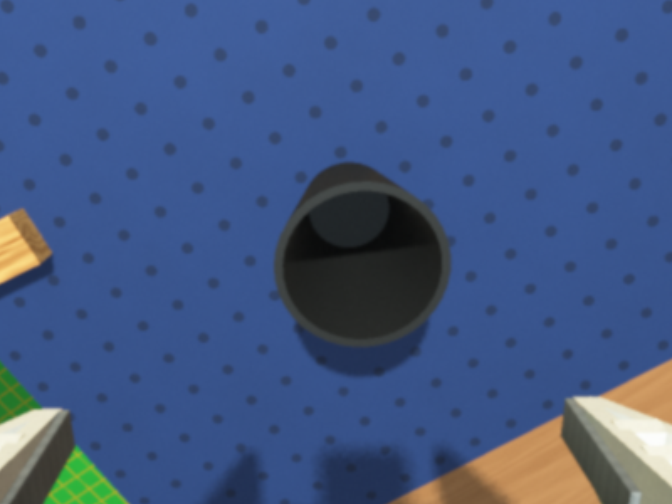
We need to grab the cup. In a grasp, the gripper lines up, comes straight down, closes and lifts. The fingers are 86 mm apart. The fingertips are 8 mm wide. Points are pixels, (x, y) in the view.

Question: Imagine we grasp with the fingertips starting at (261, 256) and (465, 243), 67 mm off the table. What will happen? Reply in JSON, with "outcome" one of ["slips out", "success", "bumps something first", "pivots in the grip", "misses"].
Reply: {"outcome": "success"}
